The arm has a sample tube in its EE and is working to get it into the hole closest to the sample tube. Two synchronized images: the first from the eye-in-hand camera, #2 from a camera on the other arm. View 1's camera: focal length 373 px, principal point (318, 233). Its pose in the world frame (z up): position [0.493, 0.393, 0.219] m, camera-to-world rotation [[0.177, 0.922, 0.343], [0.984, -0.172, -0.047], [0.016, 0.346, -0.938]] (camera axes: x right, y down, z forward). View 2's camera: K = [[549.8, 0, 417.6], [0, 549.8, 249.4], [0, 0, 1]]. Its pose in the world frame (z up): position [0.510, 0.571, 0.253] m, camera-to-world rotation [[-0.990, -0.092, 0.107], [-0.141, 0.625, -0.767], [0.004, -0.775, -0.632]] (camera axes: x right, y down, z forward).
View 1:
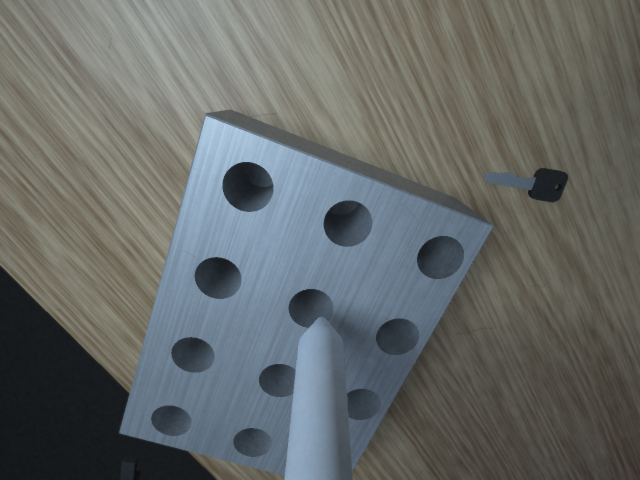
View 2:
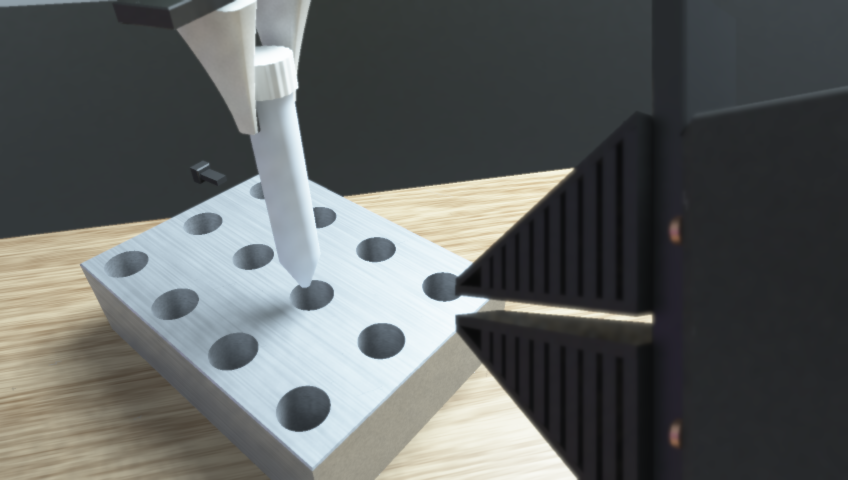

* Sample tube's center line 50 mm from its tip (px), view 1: (319, 406)
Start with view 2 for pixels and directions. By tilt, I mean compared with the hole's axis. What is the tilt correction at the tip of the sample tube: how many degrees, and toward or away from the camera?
3° away from the camera
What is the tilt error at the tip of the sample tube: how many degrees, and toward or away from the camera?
3° toward the camera
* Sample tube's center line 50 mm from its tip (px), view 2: (288, 198)
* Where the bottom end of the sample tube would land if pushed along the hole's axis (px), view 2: (308, 301)
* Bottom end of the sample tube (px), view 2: (305, 284)
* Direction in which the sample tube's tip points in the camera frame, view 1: [0.02, -0.39, 0.92]
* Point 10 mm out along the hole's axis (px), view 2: (309, 280)
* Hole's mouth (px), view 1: (311, 308)
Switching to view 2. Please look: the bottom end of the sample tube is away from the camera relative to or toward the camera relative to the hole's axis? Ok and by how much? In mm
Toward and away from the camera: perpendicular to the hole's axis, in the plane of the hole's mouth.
Toward, 5 mm
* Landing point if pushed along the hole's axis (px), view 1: (321, 307)
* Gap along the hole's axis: 12 mm
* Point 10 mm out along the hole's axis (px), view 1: (311, 319)
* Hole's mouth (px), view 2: (312, 294)
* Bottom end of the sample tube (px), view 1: (321, 321)
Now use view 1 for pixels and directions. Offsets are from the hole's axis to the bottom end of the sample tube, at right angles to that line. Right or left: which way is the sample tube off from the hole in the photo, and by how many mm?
Right, 5 mm
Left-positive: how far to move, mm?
5 mm
